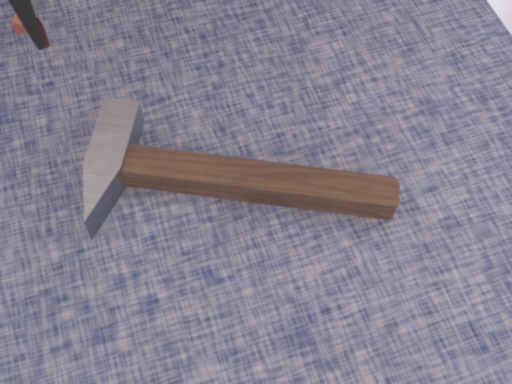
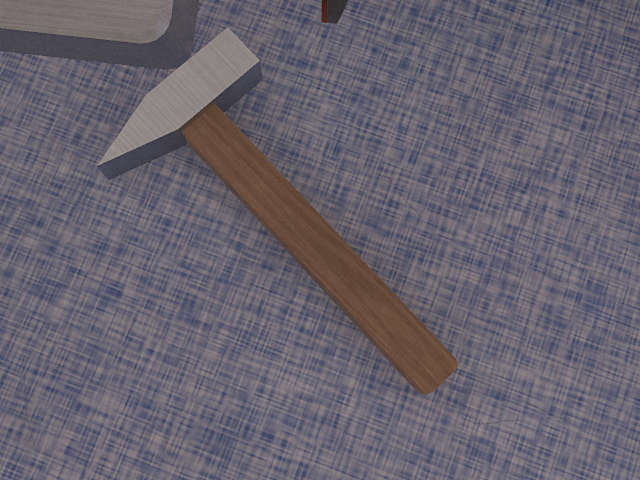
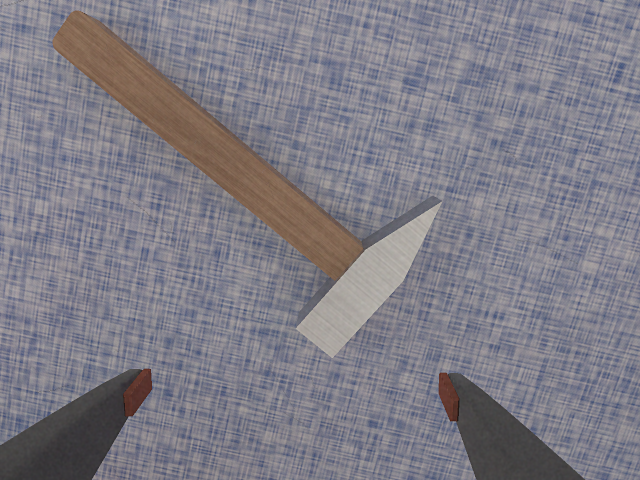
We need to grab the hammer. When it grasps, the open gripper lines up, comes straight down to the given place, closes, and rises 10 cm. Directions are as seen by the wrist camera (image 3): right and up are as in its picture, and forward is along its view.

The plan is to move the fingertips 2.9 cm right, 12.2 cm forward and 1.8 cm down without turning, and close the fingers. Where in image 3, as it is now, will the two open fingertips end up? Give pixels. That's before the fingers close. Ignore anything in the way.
(284, 349) and (439, 351)

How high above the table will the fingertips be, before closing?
1.0 cm

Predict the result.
A finger catches its edge, and pushes it aside.
